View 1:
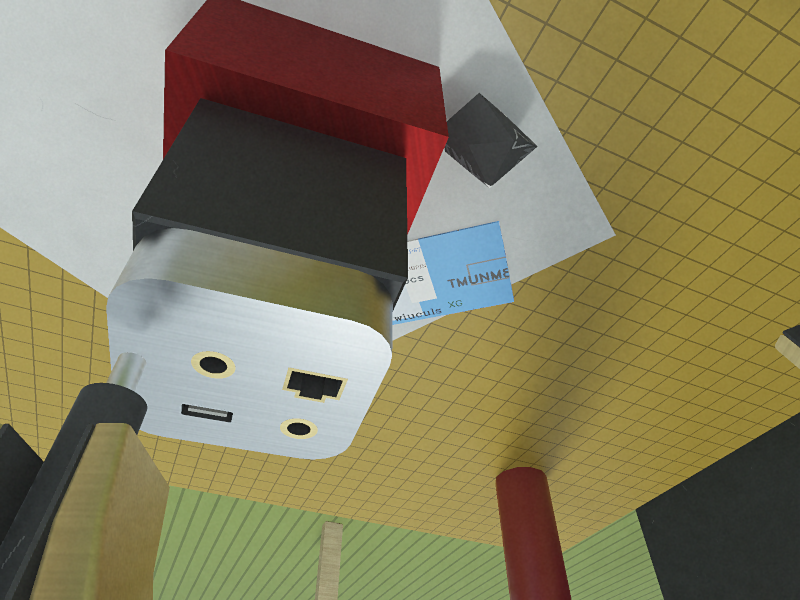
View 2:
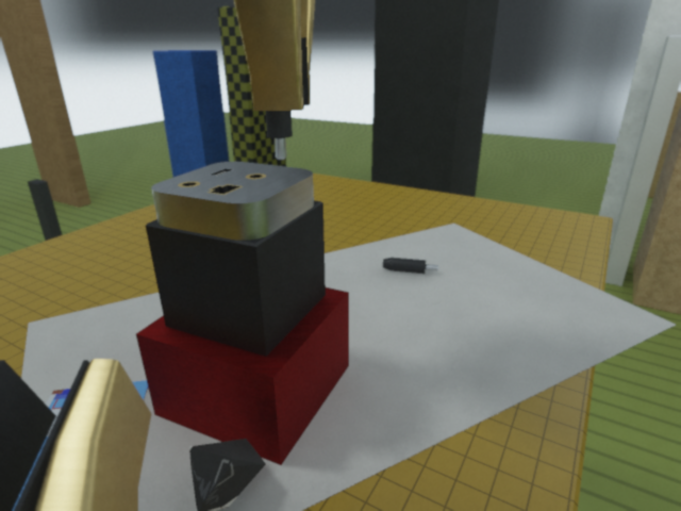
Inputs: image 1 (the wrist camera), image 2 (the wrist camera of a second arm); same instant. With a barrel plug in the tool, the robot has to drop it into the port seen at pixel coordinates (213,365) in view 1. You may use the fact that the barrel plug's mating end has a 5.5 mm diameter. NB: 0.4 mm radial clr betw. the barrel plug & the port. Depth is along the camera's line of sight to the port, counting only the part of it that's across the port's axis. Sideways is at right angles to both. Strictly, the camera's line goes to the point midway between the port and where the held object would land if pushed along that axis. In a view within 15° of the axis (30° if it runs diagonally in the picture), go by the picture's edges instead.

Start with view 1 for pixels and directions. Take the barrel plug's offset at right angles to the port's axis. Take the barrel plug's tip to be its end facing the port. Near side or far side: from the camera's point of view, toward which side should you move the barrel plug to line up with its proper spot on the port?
Far side

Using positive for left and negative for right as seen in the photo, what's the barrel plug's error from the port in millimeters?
+16 mm
